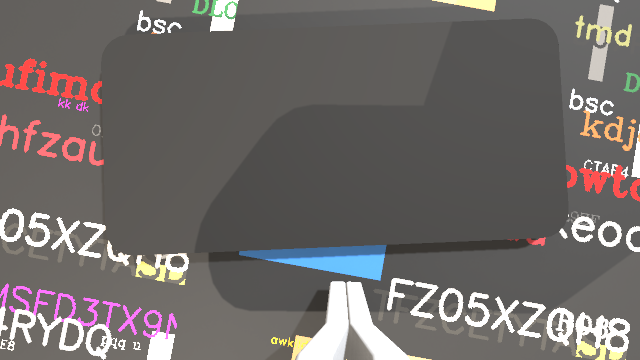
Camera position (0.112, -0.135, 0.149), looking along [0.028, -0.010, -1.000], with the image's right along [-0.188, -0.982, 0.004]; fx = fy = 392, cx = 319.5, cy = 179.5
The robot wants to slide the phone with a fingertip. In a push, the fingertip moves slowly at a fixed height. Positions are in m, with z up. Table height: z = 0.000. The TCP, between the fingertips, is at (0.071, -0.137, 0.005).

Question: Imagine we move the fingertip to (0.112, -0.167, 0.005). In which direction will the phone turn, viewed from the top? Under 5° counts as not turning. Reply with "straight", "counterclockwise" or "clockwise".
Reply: counterclockwise

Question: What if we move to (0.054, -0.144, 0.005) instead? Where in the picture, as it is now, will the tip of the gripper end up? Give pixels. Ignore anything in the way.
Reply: (374, 343)

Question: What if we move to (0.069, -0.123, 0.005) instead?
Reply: (310, 314)

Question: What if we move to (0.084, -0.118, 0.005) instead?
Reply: (287, 276)

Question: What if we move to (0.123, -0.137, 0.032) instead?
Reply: (319, 153)

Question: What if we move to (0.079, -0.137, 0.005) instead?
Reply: (340, 279)
